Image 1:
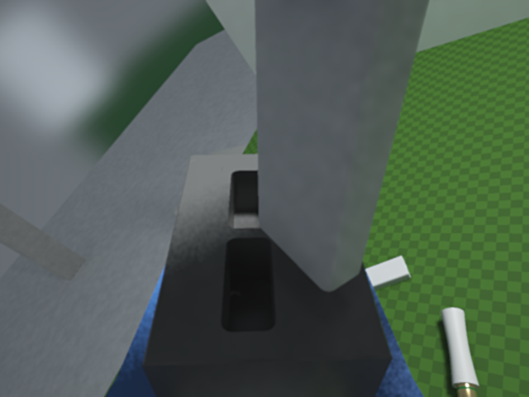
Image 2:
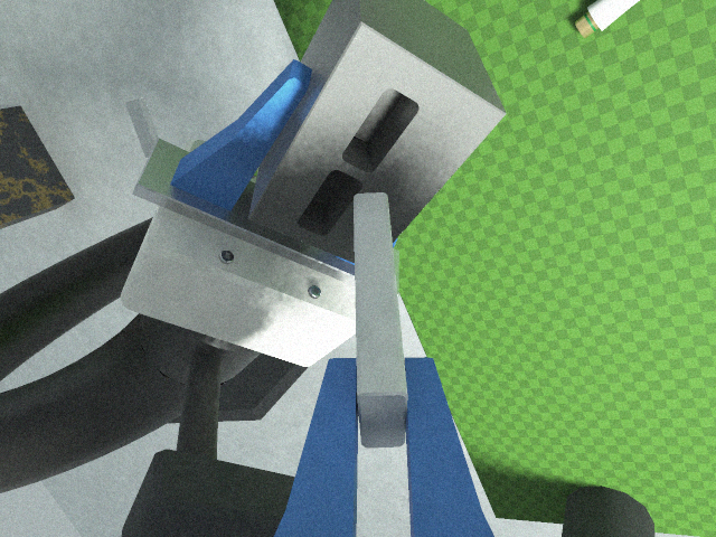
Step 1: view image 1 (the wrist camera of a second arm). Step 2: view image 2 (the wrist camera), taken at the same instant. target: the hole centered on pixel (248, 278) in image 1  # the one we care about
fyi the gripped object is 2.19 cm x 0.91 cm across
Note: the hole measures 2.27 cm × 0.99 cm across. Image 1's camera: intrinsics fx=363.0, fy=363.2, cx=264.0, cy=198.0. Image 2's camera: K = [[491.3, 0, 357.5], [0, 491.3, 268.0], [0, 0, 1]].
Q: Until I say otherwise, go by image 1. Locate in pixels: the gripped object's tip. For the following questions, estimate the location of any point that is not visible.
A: (306,246)

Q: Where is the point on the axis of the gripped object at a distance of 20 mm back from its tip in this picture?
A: (314,163)

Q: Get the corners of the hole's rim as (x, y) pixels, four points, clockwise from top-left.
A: (226,238), (271,237), (276,330), (220,332)

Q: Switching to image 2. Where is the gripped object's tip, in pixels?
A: (371,223)

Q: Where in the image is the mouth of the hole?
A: (329,204)

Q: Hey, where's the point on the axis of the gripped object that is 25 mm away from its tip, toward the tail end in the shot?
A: (375,291)

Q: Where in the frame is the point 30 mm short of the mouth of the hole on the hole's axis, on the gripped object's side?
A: (326,283)

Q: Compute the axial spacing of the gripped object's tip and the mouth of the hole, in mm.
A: 5.0

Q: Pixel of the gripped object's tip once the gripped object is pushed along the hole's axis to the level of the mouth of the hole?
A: (370,212)

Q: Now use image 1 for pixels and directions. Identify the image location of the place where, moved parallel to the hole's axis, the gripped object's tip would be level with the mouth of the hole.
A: (304,263)

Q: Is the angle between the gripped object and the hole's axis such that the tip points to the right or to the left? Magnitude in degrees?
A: 0°

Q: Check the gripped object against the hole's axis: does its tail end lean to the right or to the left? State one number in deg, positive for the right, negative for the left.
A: 0

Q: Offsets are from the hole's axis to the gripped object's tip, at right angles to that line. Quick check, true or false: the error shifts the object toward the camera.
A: False

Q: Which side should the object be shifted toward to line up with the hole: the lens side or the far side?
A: the lens side

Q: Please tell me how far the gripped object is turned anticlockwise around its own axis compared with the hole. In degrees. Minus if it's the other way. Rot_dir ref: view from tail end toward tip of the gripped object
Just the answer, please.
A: 34

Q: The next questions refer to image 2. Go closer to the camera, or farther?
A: Closer.

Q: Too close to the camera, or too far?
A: Too far.
